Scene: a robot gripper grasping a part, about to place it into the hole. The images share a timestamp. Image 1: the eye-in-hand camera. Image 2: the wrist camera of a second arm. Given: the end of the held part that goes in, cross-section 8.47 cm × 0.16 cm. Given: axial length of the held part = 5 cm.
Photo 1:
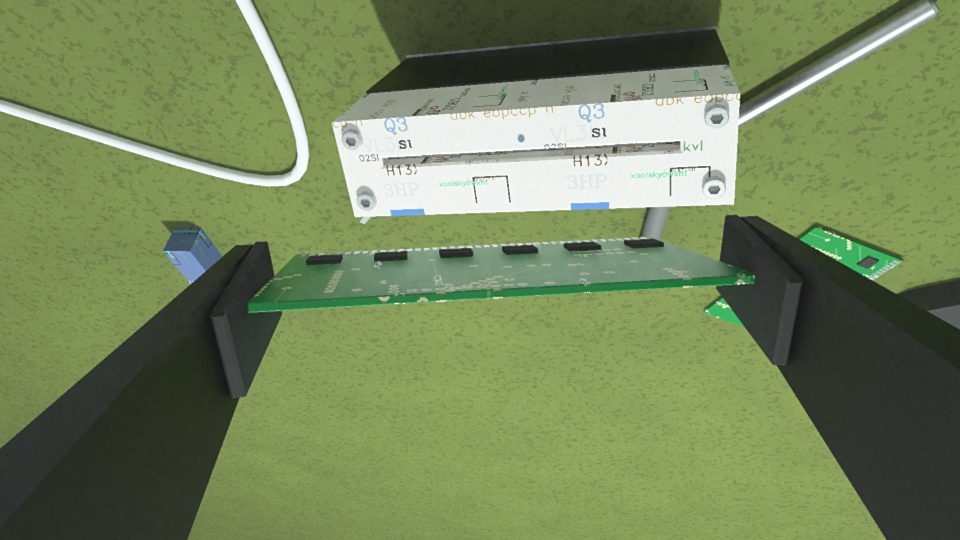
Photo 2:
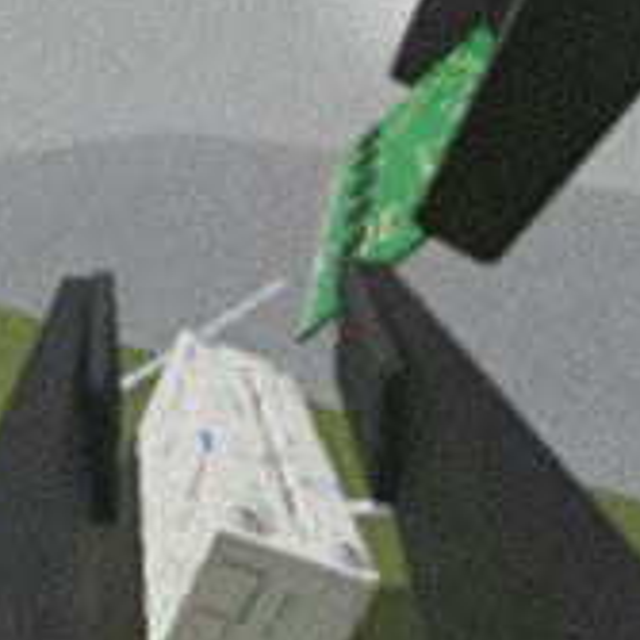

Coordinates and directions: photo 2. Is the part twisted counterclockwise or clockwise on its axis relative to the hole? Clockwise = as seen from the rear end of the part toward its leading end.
Clockwise
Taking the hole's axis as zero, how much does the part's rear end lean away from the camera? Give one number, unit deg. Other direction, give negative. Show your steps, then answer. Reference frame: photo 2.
If it were straight, the part would be seen about 83° from end-on
It's seen about 68° from end-on
Its rear end leans 83 - 68 = 15° closer to the camera, so its leading end points farther from the camera
=> -15
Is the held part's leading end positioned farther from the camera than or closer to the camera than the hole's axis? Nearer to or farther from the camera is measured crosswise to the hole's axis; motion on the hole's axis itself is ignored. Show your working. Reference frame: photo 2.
Photo 2: leading end at (320, 239), hole at (270, 434)
Photo 1: leading end at (478, 248), hole at (523, 154)
Let g be the gap along the axis, d the offset away from photo 2's camera, and s the offset to the right in photo 2
s ≈ -7.9 mm
In photo 2 it looks 41.6 mm out along the axis: 0.95 g + 0.3 d + 0.01 s = 41.6
In photo 1 it looks -1.1 mm across the axis (right is positive): -0.98 d - 0.21 s = -1.1
Solving: g = 43.0 mm, d = 2.8 mm
=> Farther
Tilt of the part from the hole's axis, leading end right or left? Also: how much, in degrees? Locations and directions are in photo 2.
Left, 23 degrees
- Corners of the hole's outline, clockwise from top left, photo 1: (384, 158), (676, 142), (676, 151), (386, 166)
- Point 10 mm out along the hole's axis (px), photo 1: (517, 168)
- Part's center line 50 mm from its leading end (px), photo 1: (511, 293)
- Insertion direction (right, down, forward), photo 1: [0.20, -0.50, 0.84]
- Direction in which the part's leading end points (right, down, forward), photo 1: [-0.11, -0.18, 0.98]
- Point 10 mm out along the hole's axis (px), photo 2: (289, 394)
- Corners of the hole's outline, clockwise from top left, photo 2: (245, 369), (254, 373), (305, 522), (292, 518)
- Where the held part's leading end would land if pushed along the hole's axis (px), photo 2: (239, 415)
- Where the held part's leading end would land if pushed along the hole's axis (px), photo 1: (509, 178)
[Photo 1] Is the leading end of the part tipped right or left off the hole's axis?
Left
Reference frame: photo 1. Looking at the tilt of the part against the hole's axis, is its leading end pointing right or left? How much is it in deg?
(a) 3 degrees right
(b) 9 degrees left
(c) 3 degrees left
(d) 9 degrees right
b
